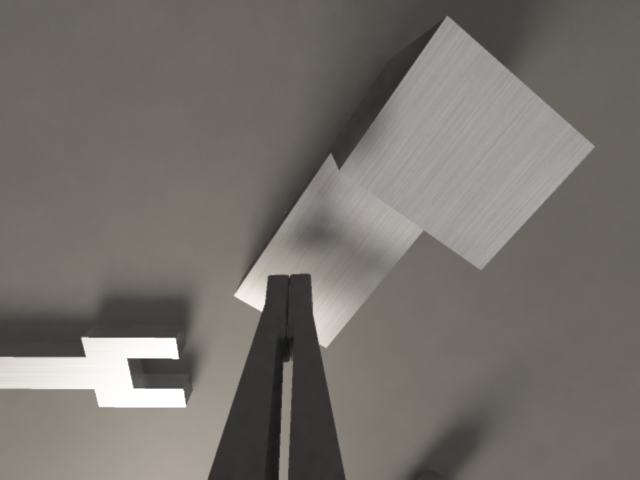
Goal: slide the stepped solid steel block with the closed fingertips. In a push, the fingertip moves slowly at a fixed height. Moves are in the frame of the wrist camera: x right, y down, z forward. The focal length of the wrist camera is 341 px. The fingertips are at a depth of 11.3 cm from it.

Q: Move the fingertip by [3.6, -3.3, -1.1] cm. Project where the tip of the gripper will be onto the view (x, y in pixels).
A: [407, 183]

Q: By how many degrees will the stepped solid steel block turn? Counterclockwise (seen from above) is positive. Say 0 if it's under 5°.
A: 0

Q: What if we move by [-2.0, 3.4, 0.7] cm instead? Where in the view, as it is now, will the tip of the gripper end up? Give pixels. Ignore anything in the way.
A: [236, 381]
